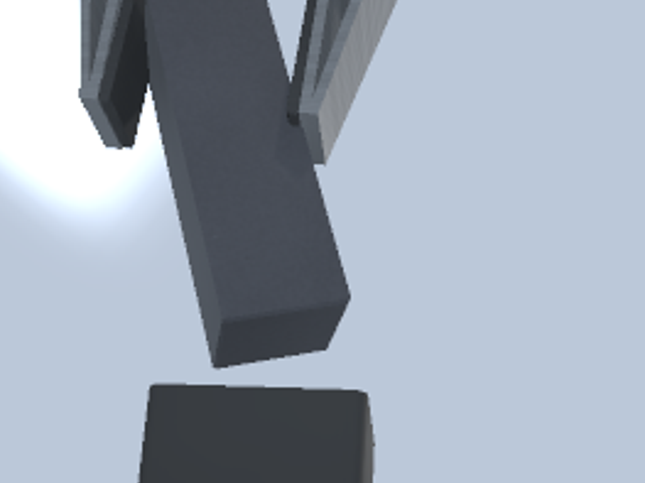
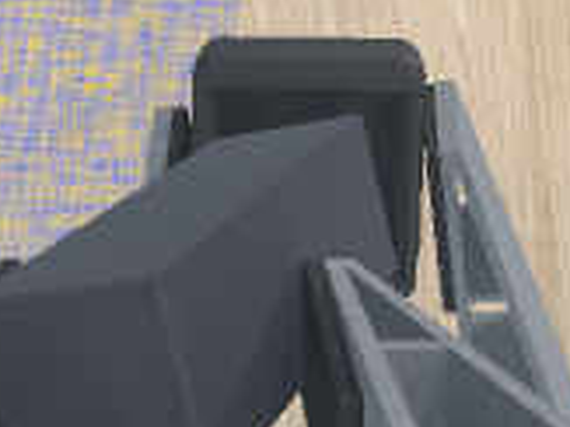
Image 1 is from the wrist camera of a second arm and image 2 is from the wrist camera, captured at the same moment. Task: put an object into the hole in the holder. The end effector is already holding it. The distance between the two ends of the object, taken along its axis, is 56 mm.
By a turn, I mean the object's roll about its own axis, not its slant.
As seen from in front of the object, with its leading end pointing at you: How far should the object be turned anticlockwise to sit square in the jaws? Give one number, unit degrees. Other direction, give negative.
15
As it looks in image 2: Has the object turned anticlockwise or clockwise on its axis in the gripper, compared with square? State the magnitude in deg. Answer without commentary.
anticlockwise, 15°
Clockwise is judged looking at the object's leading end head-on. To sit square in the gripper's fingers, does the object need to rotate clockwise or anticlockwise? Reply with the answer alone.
anticlockwise
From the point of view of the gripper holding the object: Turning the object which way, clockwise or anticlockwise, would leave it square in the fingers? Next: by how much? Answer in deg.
clockwise, 15°
